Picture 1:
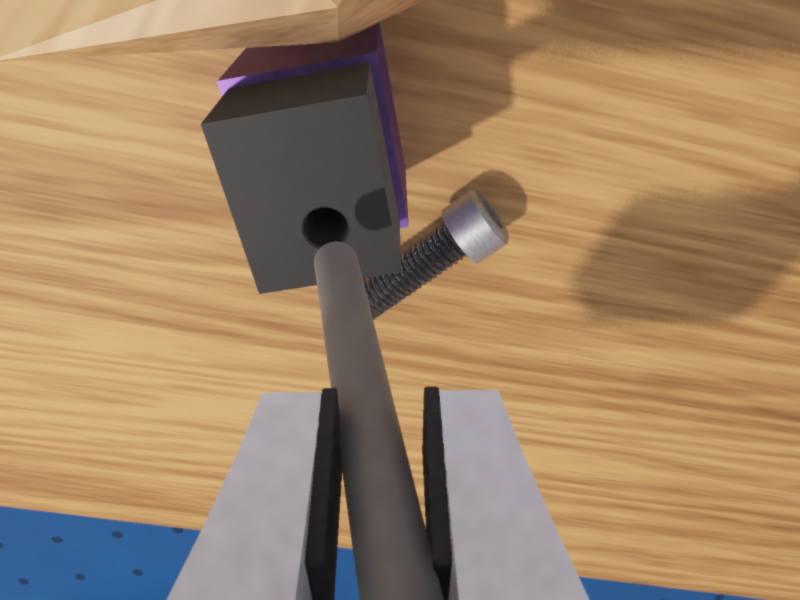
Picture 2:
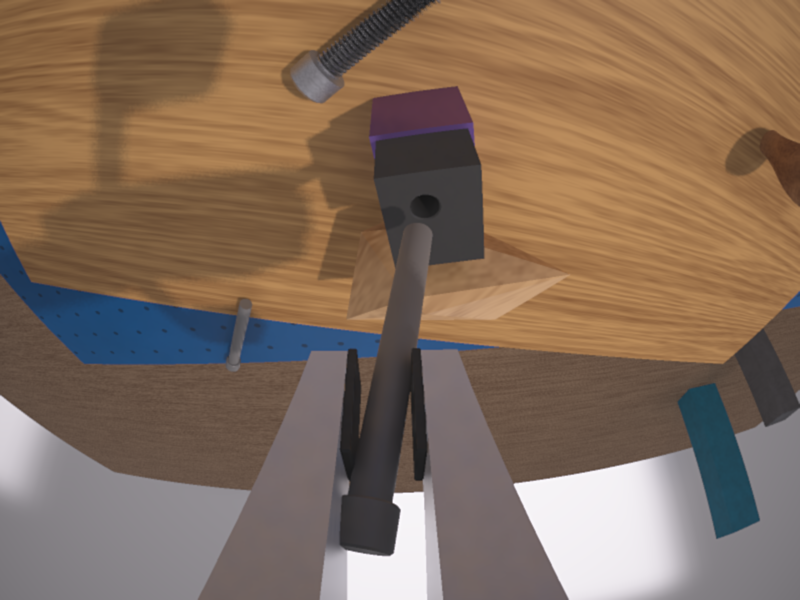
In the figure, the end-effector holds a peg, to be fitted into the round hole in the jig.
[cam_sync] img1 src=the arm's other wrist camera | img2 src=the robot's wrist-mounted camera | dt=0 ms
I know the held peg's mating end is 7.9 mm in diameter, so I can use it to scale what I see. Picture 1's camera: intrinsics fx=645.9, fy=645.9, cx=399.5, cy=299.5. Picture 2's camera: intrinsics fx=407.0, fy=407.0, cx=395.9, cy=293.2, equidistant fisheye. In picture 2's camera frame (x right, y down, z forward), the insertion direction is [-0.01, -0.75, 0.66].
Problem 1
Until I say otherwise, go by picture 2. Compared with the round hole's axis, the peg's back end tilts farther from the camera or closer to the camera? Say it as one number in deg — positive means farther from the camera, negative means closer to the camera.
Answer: -1
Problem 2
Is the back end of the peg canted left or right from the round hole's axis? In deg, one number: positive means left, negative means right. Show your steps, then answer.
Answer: Leading end at (417, 234)
50 mm back along its center line: (387, 401)
If it were straight, that would be at (430, 404)
The difference has a component of 41.9 px left
At about 5.18 px/mm, that's 41.9 / 5.18 = 8.1 mm
Its back end leans asin(8.1 / 50) = 9° that way, so its leading end points right
So: 9
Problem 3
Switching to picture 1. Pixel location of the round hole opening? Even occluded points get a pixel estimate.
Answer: (325, 228)
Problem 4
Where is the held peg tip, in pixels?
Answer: (335, 261)
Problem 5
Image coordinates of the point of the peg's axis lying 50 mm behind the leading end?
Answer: (376, 469)
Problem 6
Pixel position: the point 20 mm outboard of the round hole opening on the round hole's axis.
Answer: (316, 281)
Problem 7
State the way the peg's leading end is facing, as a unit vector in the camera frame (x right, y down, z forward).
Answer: [-0.18, -0.54, 0.82]
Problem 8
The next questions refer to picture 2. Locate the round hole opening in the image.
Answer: (425, 207)
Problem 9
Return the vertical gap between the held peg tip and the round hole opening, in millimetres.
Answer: 12.6 mm
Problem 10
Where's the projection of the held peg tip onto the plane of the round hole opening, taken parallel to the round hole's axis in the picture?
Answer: (415, 206)
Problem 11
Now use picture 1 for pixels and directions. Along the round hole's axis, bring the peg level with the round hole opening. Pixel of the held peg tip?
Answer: (340, 229)
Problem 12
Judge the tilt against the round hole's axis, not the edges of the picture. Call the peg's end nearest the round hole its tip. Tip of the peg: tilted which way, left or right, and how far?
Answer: 9° to the left
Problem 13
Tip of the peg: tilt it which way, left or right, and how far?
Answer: 9° to the right
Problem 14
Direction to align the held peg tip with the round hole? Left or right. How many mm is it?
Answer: left, 2.8 mm
